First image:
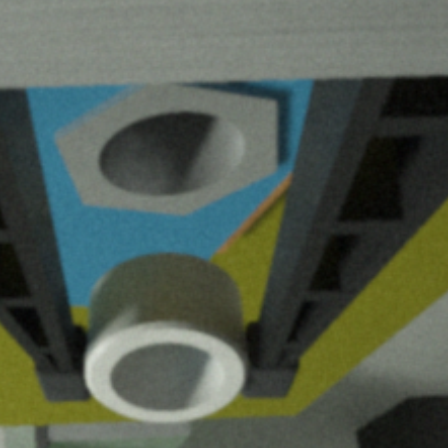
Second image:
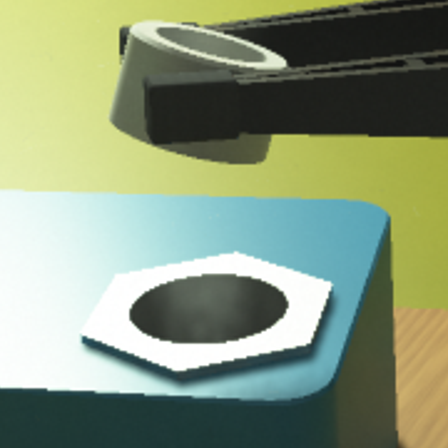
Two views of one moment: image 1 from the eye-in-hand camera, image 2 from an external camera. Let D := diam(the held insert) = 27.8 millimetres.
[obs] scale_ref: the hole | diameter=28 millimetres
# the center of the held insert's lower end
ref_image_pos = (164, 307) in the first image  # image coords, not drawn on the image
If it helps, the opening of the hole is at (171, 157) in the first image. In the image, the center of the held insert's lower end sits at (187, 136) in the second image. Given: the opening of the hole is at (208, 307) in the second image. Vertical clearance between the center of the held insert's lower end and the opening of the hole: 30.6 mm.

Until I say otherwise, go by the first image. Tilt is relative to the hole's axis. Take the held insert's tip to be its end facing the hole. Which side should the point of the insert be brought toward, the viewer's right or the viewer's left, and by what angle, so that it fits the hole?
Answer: The viewer's left, 3°
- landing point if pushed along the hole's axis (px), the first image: (149, 161)
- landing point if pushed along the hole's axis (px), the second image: (200, 298)
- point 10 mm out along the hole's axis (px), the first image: (176, 203)
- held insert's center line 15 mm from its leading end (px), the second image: (209, 52)
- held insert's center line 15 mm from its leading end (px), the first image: (166, 372)
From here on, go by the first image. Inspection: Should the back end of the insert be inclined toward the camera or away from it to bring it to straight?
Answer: The back end should be inclined 19° away from the camera.
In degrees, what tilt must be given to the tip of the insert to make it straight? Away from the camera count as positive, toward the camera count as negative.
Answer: -19°
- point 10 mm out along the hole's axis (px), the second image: (204, 255)
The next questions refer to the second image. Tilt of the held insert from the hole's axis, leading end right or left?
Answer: left
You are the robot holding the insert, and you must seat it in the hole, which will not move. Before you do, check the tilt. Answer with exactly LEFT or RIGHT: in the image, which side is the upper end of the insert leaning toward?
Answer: RIGHT
